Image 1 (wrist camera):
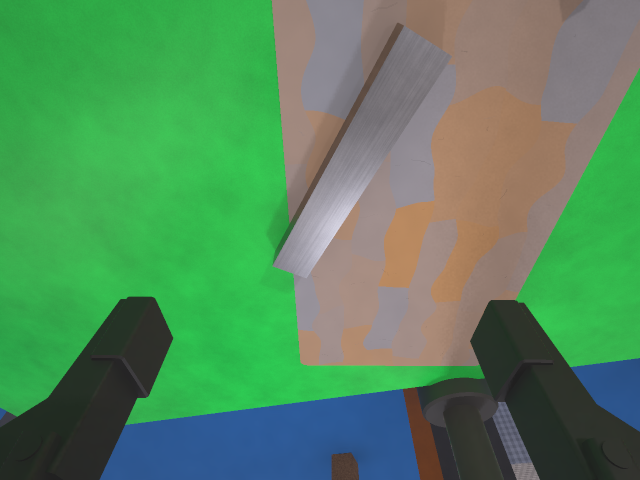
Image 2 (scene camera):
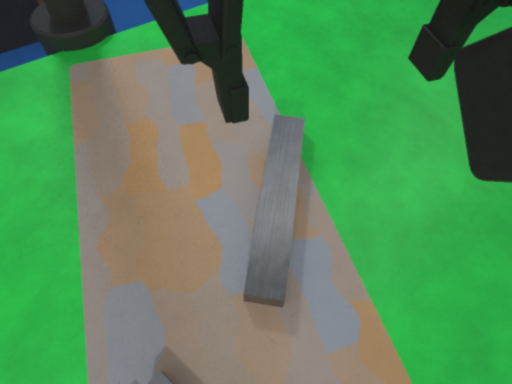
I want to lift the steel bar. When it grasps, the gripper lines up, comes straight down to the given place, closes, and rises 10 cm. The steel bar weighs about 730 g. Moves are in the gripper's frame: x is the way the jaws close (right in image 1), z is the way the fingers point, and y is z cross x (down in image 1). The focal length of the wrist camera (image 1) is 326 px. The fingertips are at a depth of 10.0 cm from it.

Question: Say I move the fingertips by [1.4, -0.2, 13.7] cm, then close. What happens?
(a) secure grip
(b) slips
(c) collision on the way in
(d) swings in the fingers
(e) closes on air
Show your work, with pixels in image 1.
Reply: Open fingertips: [269, 143] and [420, 144]
Their height above the table: 0.5 cm
Way in: clear.
The fingers overlap it by 1.3 cm from their tips.
Width at the pads: 3.8 cm
Once gripped, the pads press on it about 20° from head-on.
Weight: about 730 g
Center of mass: [342, 177], 2.3 cm horizontally from the middle of where it's gripped
That's more twist than the pads can resist.
Answer: d
